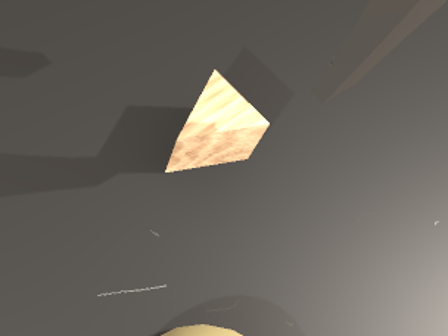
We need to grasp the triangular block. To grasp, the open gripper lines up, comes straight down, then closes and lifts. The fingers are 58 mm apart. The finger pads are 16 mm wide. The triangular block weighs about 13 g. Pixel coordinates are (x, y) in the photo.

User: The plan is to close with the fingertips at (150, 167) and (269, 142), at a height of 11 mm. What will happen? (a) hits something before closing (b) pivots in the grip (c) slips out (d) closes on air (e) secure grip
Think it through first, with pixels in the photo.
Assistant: Way in: clear.
The fingers overlap it by 23 mm from their tips.
Width at the pads: 40 mm
Once gripped, the pads press on it head-on.
Weight: about 13 g
Center of mass: (211, 128), 9 mm horizontally from the middle of where it's gripped
The pads can hold that.
Answer: e
